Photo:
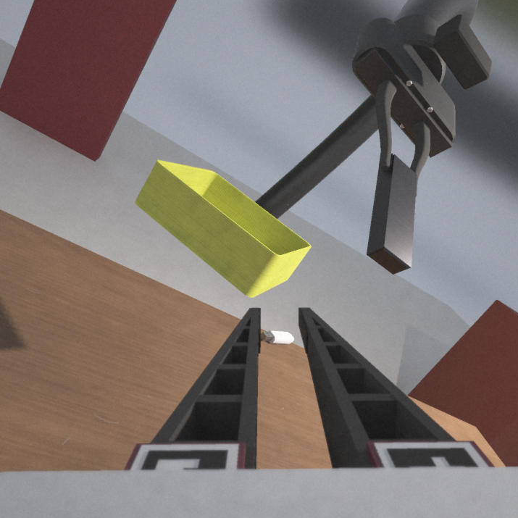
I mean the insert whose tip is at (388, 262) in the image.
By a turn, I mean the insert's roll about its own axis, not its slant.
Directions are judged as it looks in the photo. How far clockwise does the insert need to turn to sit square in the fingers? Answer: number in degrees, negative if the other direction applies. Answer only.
5

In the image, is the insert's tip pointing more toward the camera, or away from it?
Toward

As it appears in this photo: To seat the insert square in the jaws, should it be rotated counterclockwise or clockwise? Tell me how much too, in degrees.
Clockwise, 5°

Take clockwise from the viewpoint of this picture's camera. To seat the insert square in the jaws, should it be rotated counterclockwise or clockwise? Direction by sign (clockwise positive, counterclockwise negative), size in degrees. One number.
5

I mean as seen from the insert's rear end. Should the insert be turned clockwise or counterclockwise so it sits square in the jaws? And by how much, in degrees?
Counterclockwise, 5°
